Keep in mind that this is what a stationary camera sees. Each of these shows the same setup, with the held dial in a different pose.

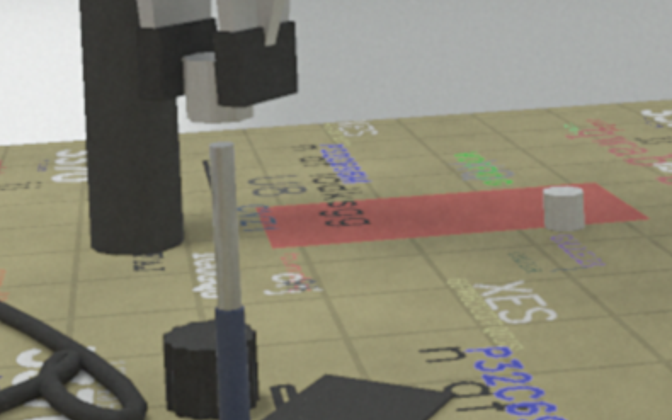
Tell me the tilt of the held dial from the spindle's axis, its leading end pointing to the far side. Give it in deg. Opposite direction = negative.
0
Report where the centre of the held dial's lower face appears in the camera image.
(220, 118)
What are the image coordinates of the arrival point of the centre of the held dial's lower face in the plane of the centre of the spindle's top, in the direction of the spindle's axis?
(221, 144)
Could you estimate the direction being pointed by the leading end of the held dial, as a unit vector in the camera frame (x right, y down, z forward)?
[0.05, 1.00, 0.05]

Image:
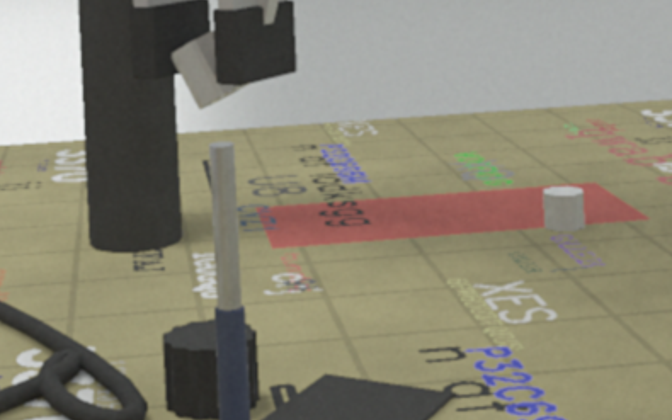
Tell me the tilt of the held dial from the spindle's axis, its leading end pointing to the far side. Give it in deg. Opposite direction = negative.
-12
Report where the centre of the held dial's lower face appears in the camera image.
(229, 94)
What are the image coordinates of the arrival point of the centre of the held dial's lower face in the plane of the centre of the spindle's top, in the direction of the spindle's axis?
(231, 141)
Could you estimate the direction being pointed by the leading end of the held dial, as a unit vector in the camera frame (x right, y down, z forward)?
[0.47, 0.87, -0.13]

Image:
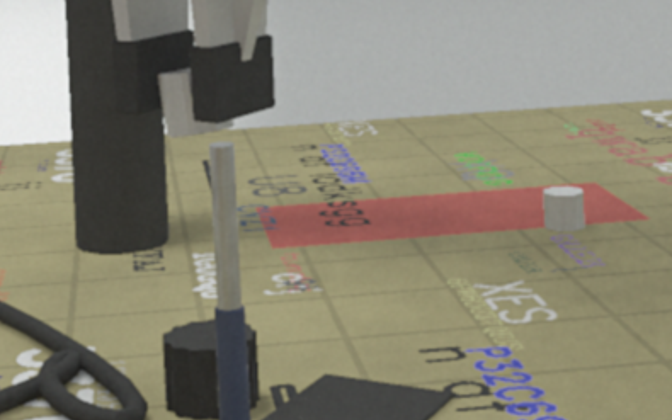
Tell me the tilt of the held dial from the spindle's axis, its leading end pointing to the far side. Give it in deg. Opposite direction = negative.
-5
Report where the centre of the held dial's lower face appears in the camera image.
(200, 131)
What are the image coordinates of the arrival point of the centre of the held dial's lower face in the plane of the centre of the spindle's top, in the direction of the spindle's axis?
(201, 145)
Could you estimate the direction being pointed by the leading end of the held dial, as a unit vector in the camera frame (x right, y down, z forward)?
[0.15, 0.99, -0.04]

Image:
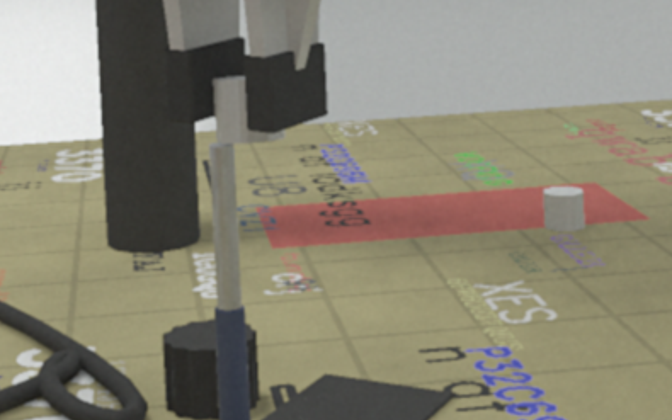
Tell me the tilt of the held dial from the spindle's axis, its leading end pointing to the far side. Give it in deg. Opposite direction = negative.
-6
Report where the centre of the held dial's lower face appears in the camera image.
(250, 140)
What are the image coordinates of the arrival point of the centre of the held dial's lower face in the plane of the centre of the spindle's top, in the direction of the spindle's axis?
(251, 144)
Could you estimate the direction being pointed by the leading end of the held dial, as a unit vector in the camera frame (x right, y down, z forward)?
[0.05, 1.00, -0.05]

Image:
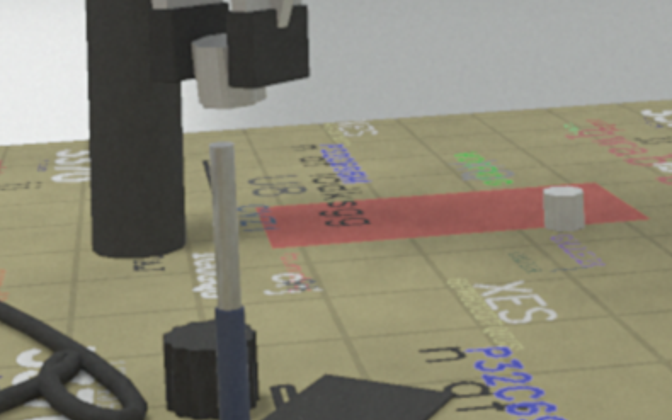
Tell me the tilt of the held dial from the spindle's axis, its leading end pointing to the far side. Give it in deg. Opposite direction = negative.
4
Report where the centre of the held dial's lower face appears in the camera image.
(232, 101)
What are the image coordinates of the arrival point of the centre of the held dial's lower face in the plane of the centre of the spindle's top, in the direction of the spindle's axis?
(234, 145)
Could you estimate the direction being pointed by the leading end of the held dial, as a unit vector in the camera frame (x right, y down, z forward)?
[0.10, 0.99, 0.12]
